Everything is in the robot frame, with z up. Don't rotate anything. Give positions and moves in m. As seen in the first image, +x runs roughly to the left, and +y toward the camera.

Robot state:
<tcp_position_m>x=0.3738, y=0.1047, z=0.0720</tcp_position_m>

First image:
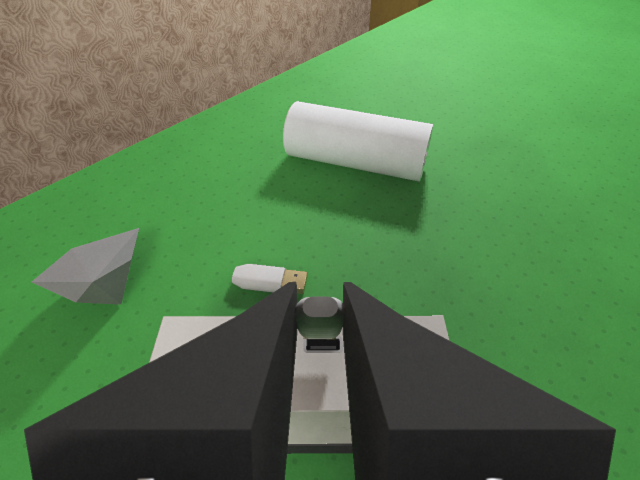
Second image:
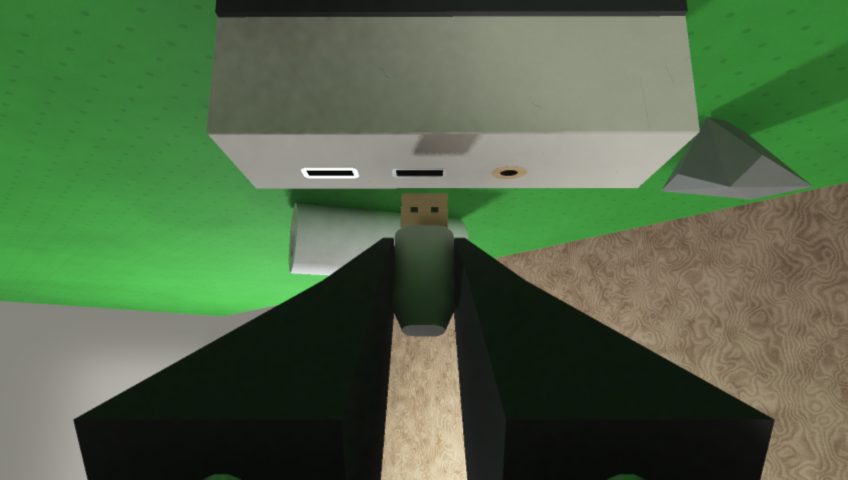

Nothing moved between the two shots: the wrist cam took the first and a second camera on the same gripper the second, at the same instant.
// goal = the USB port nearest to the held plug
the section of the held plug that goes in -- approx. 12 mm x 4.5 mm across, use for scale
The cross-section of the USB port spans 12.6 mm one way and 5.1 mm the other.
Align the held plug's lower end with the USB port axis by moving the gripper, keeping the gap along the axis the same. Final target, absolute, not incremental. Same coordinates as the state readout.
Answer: x=0.3725, y=0.1052, z=0.0720
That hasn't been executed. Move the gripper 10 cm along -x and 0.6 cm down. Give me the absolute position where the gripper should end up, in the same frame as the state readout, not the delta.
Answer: x=0.2738, y=0.1047, z=0.0660
